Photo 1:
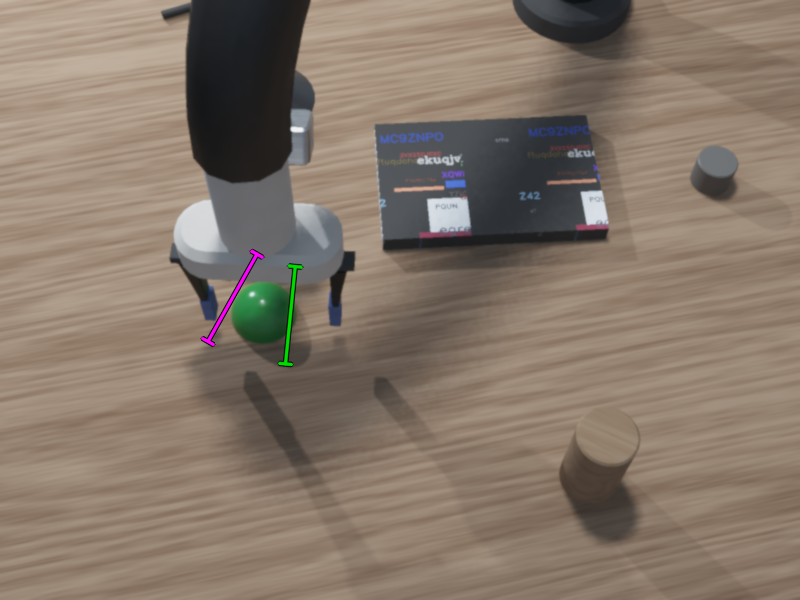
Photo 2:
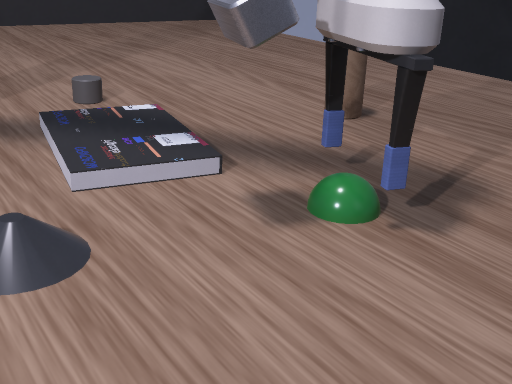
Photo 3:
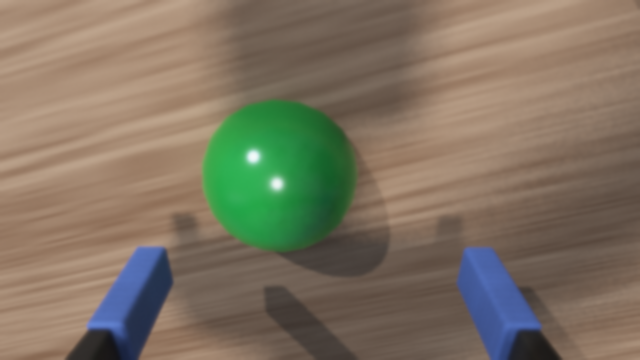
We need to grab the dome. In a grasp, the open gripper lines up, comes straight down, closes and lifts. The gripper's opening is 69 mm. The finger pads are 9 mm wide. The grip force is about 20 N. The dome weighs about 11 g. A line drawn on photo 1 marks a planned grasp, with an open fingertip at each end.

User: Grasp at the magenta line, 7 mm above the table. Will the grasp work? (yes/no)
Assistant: no
